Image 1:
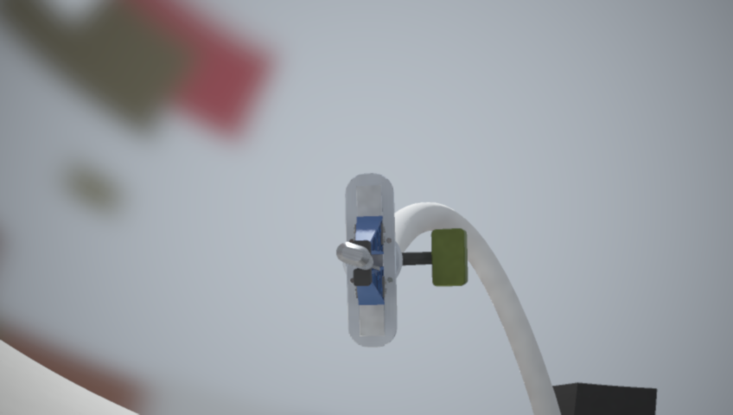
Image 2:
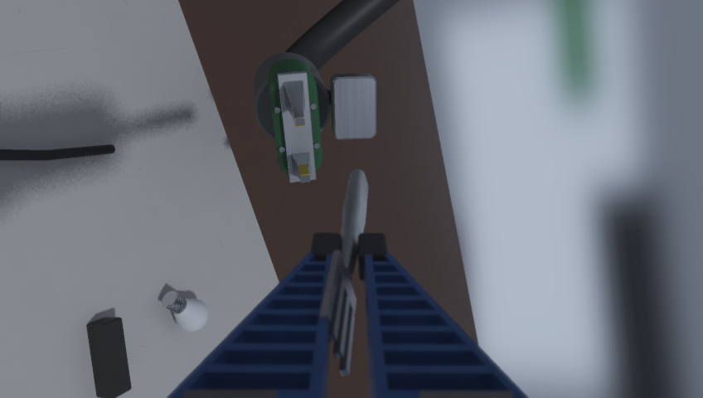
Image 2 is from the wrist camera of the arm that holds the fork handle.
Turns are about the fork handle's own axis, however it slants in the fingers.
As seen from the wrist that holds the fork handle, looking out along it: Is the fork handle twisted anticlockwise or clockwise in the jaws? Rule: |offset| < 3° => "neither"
Anticlockwise
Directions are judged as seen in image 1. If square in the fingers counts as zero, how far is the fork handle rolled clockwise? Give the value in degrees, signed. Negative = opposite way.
17
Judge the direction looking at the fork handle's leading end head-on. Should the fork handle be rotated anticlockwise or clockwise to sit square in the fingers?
Anticlockwise
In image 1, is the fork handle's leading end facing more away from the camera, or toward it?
Toward
